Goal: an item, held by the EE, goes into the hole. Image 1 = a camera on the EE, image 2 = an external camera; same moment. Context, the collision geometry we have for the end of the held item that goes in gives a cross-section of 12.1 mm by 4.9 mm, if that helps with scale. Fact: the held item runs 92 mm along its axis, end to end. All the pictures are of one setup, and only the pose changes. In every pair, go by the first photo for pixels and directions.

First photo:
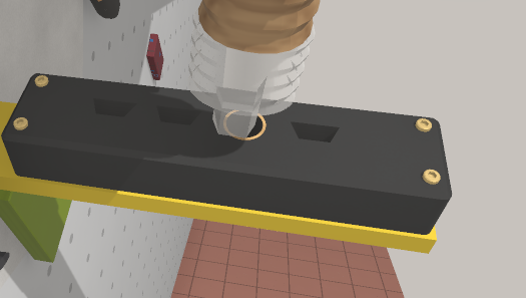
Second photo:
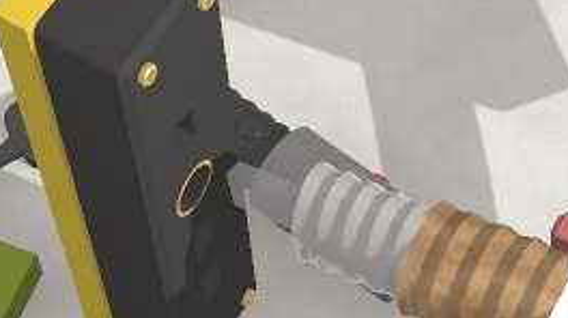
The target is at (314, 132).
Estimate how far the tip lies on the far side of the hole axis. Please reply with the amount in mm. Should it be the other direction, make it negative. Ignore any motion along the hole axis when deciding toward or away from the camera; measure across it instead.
-8

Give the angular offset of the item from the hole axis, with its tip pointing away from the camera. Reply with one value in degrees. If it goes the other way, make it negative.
4
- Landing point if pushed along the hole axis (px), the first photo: (231, 140)
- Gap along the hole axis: 5 mm

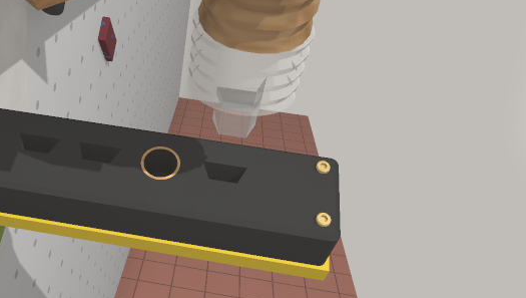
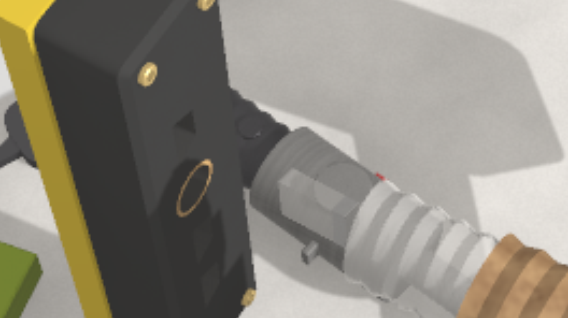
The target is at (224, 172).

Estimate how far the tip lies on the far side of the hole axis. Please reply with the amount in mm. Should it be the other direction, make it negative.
0

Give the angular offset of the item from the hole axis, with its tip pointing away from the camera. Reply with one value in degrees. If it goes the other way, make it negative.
0
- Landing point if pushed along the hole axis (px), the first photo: (224, 172)
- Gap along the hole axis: 23 mm

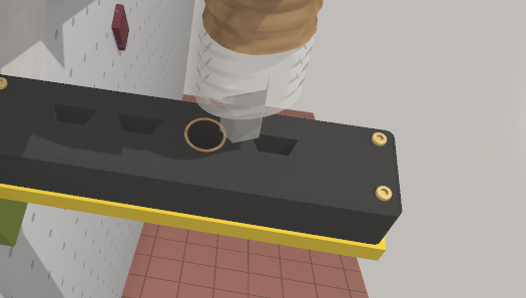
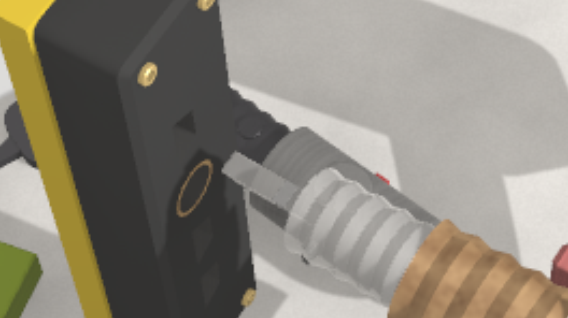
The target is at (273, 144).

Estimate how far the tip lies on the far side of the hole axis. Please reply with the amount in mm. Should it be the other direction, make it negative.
-5

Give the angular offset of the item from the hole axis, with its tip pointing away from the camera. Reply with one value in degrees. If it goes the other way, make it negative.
-1
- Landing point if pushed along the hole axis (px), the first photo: (239, 149)
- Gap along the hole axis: 8 mm

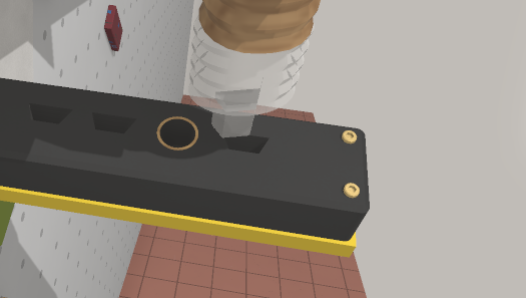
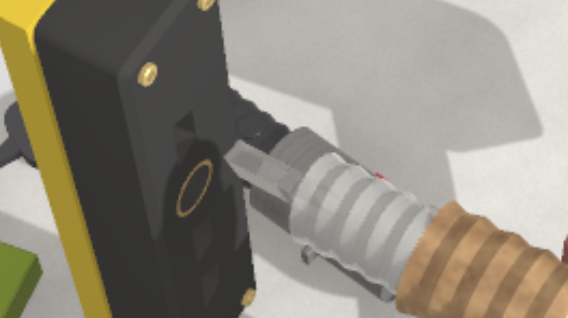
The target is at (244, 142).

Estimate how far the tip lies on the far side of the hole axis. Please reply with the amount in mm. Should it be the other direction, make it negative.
-3

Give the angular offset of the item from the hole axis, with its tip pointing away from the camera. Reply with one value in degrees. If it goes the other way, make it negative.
0
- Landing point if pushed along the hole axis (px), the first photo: (230, 149)
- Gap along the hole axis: 9 mm

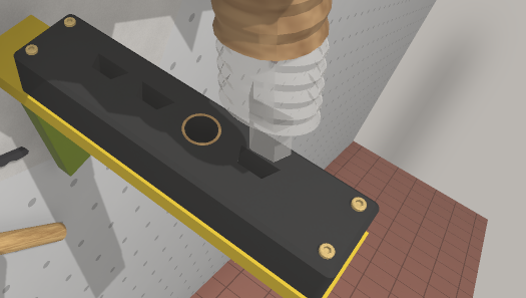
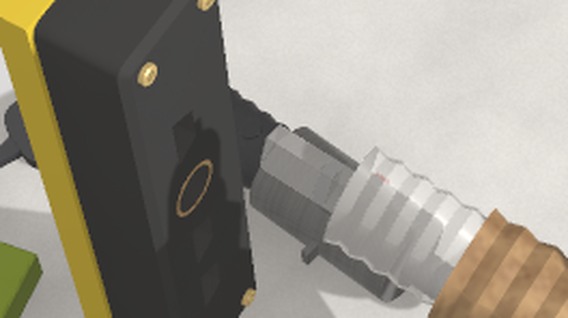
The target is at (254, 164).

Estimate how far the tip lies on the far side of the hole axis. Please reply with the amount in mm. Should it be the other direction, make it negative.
-6

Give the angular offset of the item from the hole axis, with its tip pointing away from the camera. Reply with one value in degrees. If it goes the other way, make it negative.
-3
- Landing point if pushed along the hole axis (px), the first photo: (257, 181)
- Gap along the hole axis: 16 mm
